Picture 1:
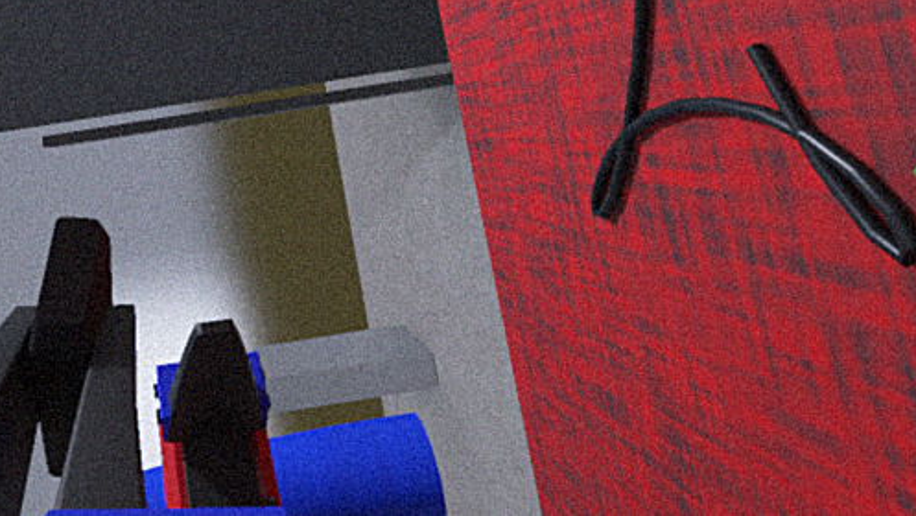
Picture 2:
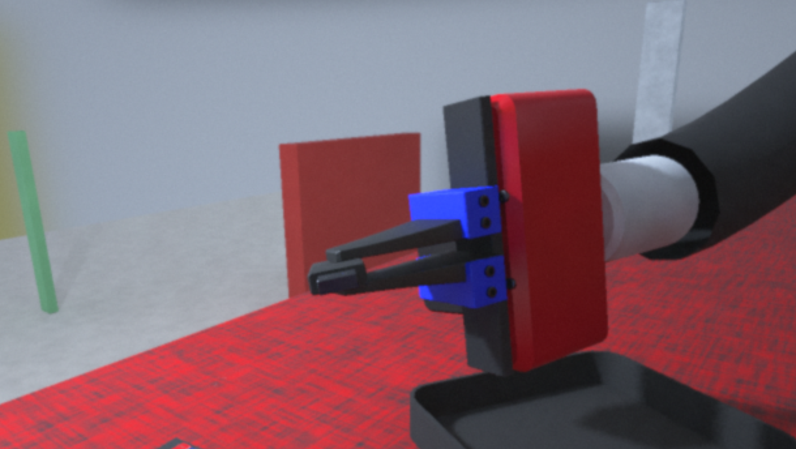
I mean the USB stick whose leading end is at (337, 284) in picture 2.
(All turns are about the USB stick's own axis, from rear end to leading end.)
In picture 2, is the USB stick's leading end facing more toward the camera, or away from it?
toward
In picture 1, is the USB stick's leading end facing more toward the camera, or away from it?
away
